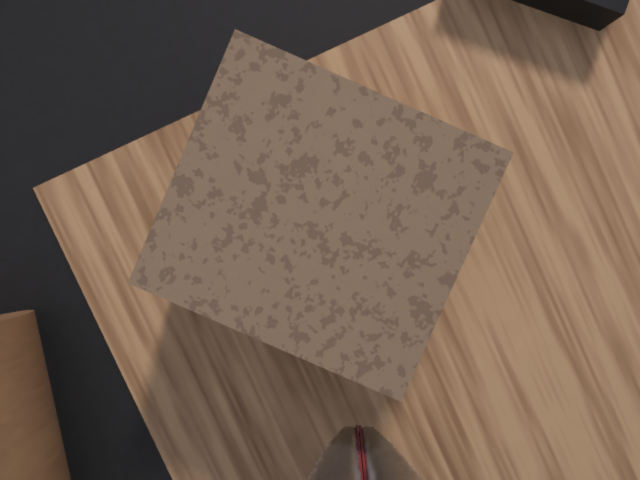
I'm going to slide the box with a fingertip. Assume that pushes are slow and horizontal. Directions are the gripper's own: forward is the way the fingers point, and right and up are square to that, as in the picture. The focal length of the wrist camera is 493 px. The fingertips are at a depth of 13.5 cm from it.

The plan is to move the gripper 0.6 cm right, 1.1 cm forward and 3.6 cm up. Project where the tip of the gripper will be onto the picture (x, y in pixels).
(382, 314)

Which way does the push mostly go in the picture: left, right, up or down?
up

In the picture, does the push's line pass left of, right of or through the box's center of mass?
Right of it

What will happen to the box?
It slides, and turns counterclockwise by about 20° (seen from above).

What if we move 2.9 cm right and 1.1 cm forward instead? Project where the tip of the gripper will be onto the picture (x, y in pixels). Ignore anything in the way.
(452, 424)

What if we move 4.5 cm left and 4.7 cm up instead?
(178, 292)

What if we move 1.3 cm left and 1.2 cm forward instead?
(311, 420)
